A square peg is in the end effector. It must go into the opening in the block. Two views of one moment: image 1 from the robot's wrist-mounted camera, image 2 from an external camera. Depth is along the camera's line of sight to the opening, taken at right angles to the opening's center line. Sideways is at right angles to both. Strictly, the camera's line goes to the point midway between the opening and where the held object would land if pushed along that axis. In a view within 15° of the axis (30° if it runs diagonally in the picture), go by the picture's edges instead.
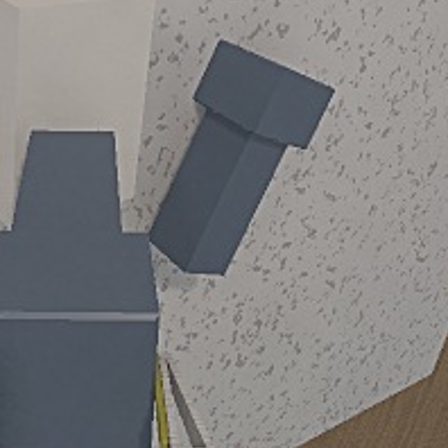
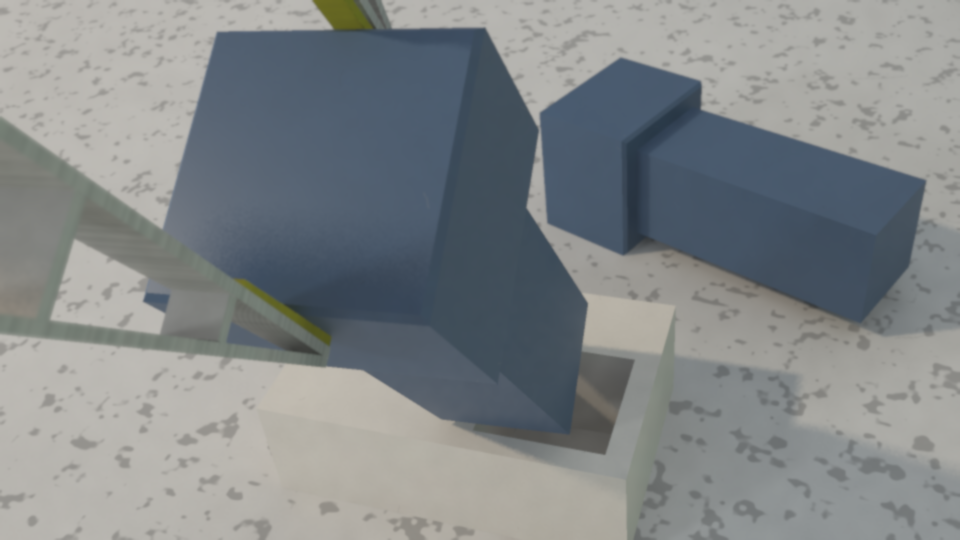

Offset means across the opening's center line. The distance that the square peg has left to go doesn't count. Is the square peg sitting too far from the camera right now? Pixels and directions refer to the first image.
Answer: No
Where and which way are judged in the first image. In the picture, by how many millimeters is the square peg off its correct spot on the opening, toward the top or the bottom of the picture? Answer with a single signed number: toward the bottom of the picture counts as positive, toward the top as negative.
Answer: -4 mm
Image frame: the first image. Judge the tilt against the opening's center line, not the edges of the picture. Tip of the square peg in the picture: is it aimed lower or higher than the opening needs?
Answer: higher
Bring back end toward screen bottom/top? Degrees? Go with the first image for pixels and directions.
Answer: Toward screen top, 21.6°
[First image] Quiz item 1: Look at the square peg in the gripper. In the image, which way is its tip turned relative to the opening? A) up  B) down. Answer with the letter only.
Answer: A
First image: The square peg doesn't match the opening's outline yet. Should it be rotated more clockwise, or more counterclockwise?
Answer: It should be rotated more clockwise.
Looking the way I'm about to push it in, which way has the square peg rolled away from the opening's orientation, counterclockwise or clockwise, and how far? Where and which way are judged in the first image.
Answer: Counterclockwise, 2.6°.
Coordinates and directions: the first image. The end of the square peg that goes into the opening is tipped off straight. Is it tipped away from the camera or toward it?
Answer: away
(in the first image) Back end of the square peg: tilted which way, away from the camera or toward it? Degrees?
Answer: Toward the camera, 25.0°
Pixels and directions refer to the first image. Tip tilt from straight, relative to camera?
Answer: 25.0° away from the camera.
